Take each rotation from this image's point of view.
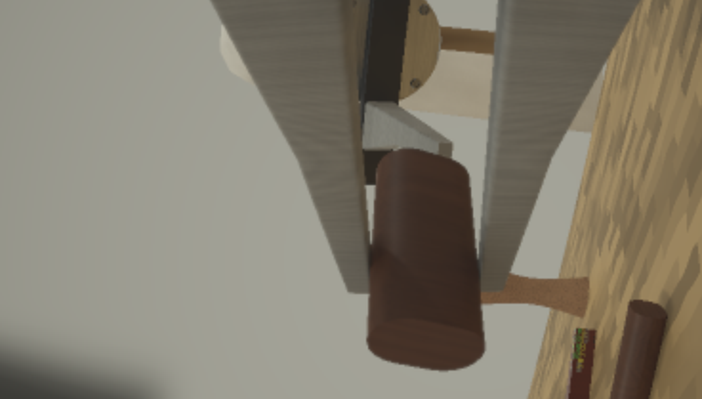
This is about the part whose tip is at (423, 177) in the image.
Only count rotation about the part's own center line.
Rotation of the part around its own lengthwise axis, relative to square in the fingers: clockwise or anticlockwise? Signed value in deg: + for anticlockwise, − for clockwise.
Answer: -21
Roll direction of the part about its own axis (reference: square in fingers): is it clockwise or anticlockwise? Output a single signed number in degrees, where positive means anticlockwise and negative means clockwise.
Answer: -21
